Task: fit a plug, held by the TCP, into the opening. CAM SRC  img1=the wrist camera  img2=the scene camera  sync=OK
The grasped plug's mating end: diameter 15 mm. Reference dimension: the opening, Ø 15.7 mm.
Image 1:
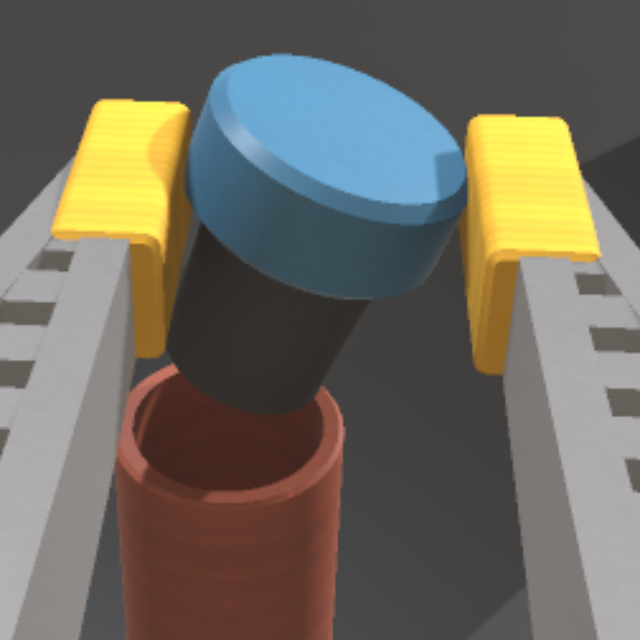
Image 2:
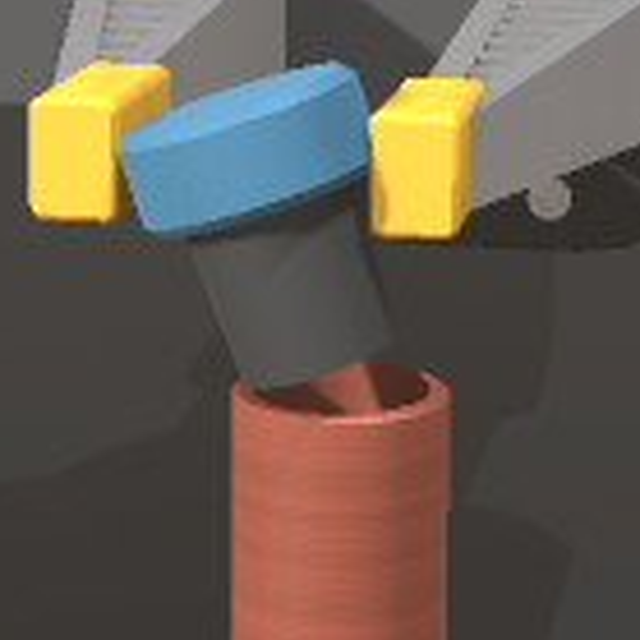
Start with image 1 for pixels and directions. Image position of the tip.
[244, 354]
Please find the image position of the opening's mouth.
[228, 423]
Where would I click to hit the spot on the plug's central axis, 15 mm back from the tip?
[308, 214]
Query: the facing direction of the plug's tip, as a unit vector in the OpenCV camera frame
[-0.34, 0.78, 0.53]
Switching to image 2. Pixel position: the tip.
[321, 358]
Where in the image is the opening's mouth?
[341, 388]
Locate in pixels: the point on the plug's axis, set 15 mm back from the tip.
[265, 193]
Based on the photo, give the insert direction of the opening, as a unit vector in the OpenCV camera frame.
[-0.03, 0.97, 0.25]
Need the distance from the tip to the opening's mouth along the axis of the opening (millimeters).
3.8 mm
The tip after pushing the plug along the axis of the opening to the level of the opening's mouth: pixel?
[321, 401]
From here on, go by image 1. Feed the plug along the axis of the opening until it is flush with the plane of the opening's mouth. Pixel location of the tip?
[244, 389]
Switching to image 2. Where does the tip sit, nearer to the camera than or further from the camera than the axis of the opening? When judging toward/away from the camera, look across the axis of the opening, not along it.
Nearer
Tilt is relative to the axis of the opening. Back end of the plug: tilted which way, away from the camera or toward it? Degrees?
Away from the camera, 3°
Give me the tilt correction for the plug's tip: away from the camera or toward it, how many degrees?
Away from the camera, 3°
